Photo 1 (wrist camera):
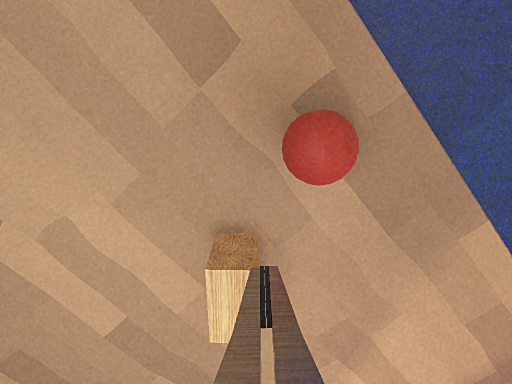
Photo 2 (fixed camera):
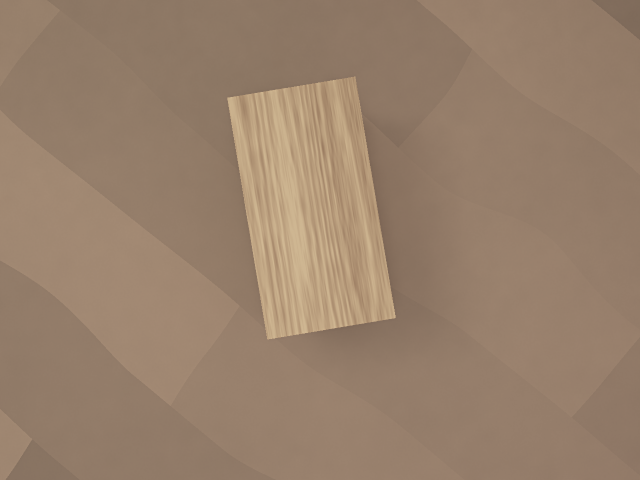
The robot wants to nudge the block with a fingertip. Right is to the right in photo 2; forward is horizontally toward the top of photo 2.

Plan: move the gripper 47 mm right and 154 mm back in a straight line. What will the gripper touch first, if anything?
Nothing
